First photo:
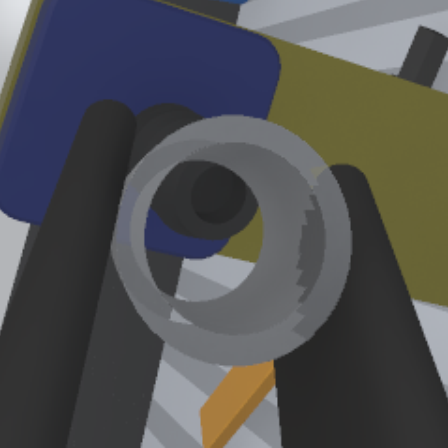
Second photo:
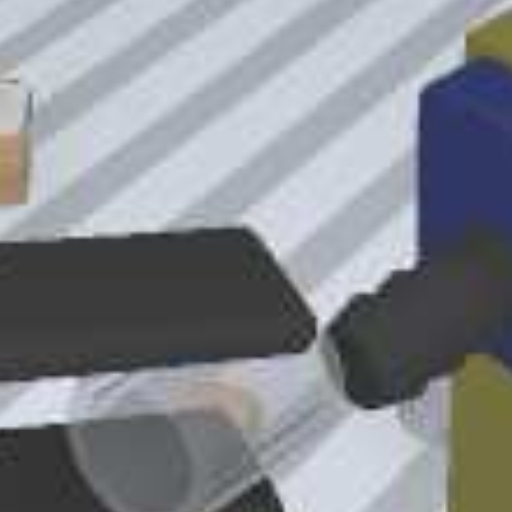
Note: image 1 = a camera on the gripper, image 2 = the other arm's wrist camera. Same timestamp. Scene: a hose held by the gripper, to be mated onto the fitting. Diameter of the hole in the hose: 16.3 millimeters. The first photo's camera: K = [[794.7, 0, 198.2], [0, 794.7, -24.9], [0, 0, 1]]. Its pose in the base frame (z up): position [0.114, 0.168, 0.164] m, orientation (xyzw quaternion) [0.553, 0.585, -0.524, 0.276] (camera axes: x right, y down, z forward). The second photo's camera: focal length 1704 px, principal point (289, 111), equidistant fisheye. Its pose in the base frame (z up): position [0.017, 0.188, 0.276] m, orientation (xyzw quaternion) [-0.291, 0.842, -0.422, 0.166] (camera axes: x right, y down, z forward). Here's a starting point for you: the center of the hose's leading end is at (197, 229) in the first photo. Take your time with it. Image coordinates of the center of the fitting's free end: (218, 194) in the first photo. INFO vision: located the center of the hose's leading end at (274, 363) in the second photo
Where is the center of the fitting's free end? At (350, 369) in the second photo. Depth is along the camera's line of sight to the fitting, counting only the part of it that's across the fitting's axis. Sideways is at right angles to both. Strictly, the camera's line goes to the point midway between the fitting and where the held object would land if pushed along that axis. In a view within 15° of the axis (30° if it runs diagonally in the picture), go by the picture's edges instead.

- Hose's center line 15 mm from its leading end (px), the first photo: (216, 232)
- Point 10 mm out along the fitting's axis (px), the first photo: (245, 217)
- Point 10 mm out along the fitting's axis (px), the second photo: (290, 406)
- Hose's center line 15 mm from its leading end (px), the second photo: (200, 411)
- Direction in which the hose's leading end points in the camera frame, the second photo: [0.58, -0.27, 0.77]
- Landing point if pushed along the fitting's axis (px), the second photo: (335, 326)
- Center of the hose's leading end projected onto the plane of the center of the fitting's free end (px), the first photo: (174, 204)

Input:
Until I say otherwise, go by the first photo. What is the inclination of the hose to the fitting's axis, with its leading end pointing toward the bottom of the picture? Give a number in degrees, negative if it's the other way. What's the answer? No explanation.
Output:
+17.3

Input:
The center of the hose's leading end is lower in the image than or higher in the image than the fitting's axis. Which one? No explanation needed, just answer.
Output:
Lower

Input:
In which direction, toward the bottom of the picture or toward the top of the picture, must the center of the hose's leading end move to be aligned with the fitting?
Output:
Up

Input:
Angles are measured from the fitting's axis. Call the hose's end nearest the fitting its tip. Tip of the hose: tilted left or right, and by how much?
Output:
Right by 9.7°

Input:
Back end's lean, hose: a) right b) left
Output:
b

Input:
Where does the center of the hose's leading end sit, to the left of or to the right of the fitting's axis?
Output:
Left
